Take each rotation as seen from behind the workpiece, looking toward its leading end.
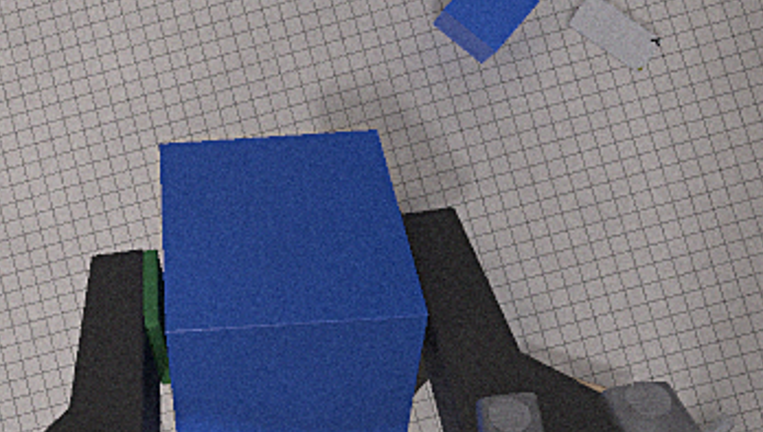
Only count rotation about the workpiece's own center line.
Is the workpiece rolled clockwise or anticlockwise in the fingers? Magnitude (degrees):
6° clockwise
